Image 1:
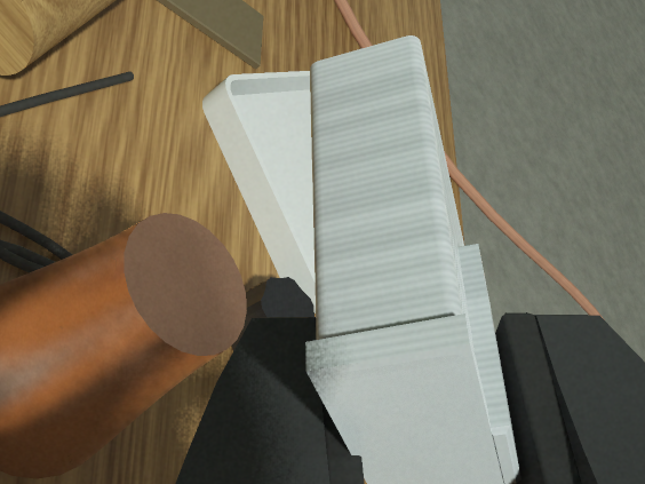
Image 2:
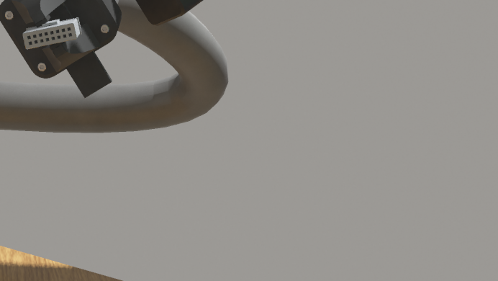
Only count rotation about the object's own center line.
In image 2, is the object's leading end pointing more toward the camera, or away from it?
toward

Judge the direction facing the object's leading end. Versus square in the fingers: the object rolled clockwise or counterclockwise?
clockwise

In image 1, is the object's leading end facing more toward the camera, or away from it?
away
